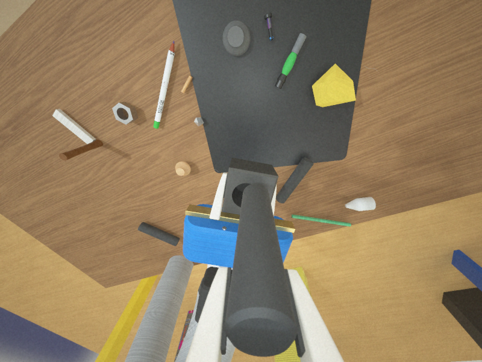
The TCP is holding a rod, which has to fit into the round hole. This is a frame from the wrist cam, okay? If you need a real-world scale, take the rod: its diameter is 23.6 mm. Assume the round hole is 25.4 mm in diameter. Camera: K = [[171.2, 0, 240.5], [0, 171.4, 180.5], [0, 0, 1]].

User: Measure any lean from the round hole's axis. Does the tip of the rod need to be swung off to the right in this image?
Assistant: No.

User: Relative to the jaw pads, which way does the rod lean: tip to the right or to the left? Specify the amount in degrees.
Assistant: 2.9° right

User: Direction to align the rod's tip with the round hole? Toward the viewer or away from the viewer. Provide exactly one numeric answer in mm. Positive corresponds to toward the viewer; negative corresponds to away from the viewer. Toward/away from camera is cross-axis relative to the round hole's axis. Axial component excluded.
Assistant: -1.2

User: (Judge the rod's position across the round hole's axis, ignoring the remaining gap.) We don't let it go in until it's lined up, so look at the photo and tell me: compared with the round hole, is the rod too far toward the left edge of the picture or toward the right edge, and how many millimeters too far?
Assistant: Toward the right edge, 9.2 mm

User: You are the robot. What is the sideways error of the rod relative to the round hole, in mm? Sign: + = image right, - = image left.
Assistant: +9.2 mm
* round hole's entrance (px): (245, 196)
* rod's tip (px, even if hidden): (255, 194)
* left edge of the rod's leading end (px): (244, 195)
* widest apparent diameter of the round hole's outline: 28 px
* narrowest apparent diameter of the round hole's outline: 25 px
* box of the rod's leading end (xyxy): [244, 184, 266, 204]
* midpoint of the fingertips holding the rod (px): (257, 271)
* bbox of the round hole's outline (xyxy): [231, 183, 259, 208]
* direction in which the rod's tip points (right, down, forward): [0.07, -0.35, 0.93]
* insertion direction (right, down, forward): [0.02, -0.35, 0.94]
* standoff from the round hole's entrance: 1.4 mm
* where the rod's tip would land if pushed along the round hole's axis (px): (255, 194)
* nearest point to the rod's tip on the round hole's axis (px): (245, 196)
